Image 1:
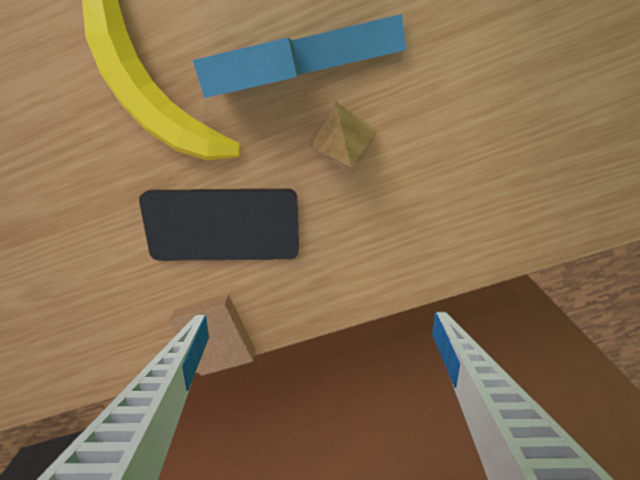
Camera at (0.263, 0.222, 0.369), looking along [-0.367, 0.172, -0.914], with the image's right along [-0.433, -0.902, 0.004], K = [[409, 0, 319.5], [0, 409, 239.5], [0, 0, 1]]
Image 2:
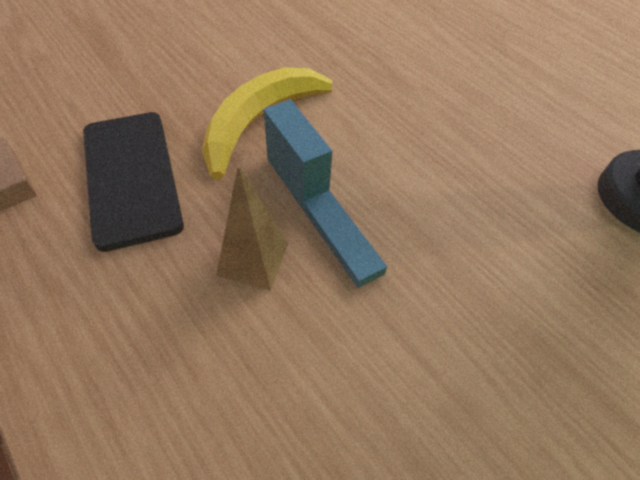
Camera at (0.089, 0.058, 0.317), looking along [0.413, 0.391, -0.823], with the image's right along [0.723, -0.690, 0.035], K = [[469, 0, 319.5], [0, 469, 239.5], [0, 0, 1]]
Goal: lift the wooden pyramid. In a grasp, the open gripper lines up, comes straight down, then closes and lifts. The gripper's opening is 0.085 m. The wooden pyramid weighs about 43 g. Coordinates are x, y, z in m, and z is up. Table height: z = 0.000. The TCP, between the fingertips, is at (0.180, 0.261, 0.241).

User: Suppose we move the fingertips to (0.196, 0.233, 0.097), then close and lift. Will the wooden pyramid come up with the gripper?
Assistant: Yes
